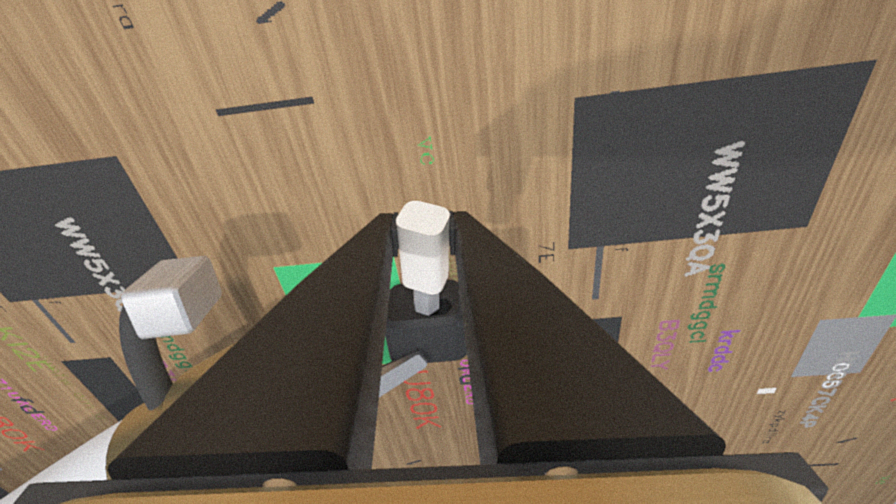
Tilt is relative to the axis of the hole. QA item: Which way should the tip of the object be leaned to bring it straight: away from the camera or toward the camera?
The tip should be leaned 18° toward the camera.

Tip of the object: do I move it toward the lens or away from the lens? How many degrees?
Toward the lens, 18°

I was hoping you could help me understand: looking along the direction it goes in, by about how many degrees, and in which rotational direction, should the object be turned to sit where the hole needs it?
21° counterclockwise

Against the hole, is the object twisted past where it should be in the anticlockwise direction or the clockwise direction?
clockwise

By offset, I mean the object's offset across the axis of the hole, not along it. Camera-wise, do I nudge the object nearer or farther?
farther

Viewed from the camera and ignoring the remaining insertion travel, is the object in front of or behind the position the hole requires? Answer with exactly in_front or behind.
in_front

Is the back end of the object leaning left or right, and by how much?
Right, 4°

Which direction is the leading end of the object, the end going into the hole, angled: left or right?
left

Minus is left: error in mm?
-5 mm

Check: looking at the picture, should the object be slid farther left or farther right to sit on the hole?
Farther right

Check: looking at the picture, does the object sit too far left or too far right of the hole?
Too far left
